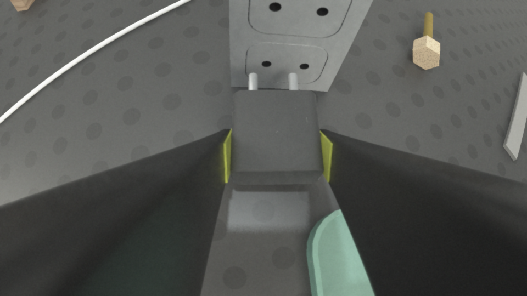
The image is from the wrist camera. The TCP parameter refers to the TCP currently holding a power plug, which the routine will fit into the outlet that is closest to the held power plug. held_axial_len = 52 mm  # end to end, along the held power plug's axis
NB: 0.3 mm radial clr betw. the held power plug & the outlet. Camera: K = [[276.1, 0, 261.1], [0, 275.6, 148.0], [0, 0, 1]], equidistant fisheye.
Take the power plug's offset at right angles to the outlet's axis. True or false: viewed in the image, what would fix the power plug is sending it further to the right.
True
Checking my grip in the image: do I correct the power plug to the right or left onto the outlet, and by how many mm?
Right, 6.4 mm
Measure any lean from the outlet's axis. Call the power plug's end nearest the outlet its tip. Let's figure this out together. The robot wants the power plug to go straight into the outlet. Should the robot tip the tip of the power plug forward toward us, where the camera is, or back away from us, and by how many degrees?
Forward toward us, 3 degrees.
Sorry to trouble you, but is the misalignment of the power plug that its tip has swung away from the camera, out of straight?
Yes
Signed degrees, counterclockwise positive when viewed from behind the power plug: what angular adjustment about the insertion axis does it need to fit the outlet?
-4
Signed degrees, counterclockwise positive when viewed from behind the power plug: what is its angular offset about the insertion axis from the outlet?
+4
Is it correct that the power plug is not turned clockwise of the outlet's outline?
Yes
